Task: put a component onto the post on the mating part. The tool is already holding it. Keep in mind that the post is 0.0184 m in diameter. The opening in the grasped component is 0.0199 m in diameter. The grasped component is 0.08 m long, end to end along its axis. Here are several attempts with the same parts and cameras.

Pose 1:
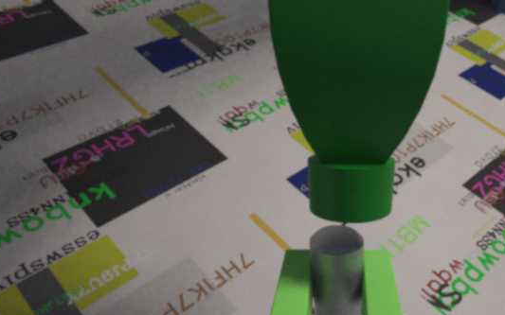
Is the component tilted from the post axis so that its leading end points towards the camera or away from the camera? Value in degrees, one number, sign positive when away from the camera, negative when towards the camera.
-7

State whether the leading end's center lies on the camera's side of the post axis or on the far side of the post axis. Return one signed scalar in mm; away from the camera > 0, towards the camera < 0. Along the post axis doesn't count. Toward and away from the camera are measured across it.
0.8

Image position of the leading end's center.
(350, 208)

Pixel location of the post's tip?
(336, 235)

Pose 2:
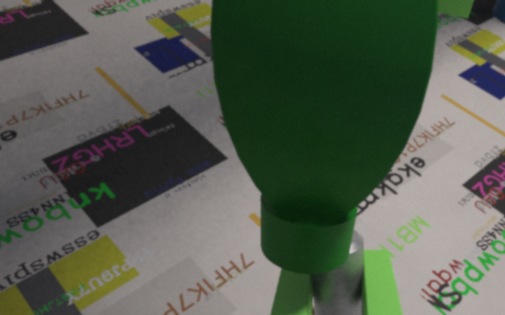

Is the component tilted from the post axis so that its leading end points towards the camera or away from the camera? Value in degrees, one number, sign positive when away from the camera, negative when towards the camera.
3

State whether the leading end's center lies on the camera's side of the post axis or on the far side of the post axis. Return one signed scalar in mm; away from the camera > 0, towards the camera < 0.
-12.3

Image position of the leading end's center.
(305, 246)

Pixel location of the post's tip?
(336, 235)

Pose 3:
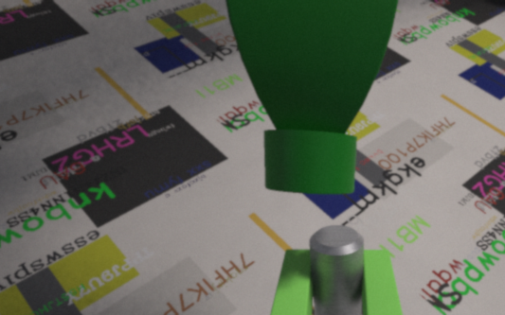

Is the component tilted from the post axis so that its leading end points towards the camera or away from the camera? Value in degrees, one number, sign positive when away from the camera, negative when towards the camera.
-18

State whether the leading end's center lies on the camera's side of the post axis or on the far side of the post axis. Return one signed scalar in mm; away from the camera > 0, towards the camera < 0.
-2.3

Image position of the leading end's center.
(310, 189)

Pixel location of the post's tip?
(336, 235)

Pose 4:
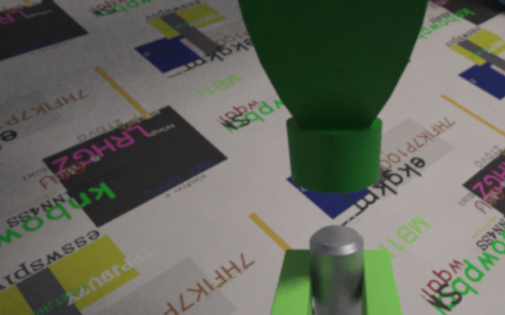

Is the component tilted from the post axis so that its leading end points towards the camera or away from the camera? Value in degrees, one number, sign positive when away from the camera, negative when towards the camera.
0

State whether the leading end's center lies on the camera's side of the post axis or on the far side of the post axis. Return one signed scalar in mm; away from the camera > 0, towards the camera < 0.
0.0

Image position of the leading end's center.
(335, 176)

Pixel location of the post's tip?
(336, 235)

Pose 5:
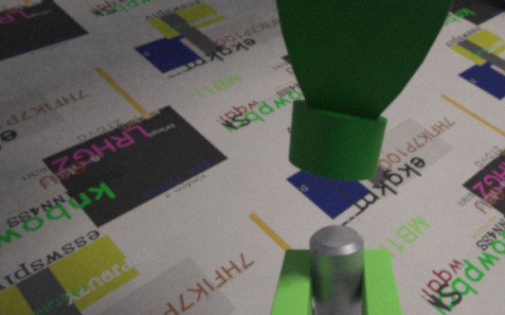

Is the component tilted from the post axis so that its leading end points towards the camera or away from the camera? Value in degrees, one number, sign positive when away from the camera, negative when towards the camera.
-4

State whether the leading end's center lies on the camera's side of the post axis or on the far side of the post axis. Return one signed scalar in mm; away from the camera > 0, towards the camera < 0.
1.6

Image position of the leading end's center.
(332, 166)

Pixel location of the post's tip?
(336, 235)
